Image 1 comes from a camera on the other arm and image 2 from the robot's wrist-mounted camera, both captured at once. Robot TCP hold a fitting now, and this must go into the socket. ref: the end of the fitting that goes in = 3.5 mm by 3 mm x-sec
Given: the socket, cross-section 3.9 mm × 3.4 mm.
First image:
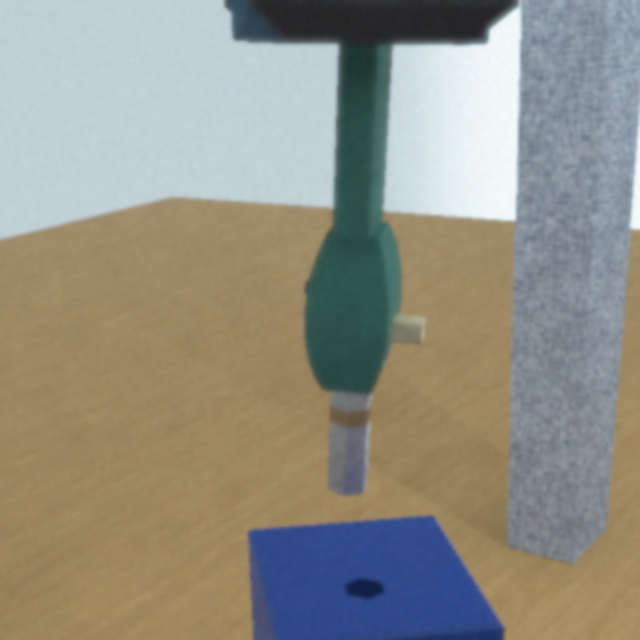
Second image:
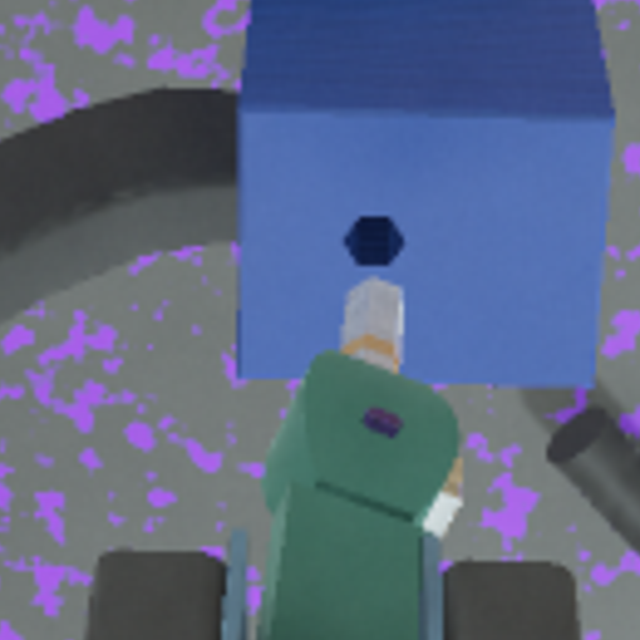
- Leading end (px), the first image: (346,487)
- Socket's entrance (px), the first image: (364,588)
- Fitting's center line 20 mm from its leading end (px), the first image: (358,240)
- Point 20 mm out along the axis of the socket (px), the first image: (367,367)
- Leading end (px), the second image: (376,301)
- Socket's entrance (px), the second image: (374,241)
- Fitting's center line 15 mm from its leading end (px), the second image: (360,455)
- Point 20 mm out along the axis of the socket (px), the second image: (373,424)
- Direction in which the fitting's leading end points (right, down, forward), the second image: [0.08, -0.48, 0.87]
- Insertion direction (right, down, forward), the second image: [0.03, -0.46, 0.89]
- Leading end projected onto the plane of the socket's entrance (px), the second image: (376,218)
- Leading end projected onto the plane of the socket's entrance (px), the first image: (346,589)
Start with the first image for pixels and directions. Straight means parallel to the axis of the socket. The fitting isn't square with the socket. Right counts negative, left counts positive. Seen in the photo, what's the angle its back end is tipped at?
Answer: -2°
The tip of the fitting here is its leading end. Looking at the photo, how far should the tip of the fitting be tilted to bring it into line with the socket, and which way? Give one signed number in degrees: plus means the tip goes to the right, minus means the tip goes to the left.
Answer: 2°
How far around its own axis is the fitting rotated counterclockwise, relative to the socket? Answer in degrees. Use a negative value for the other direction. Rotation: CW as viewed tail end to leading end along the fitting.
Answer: -20
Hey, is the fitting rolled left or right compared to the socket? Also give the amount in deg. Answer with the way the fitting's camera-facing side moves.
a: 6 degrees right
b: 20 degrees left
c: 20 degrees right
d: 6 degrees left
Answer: b
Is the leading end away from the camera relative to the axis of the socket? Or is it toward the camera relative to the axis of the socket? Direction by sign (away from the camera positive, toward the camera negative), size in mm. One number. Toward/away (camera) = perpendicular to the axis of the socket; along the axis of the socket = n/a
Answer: -0.2
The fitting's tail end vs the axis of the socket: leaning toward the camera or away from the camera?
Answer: Toward
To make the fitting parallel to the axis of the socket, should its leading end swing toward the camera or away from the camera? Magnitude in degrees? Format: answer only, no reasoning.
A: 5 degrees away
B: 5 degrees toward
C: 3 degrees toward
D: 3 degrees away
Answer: C
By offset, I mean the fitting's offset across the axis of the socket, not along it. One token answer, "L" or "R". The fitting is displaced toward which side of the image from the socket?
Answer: L
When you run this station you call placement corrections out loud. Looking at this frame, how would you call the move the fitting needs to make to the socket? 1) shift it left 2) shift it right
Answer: 2
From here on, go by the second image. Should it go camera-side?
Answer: No.
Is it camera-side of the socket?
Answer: Yes.
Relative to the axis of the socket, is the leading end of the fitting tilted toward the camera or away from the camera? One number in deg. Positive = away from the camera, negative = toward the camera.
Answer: -2
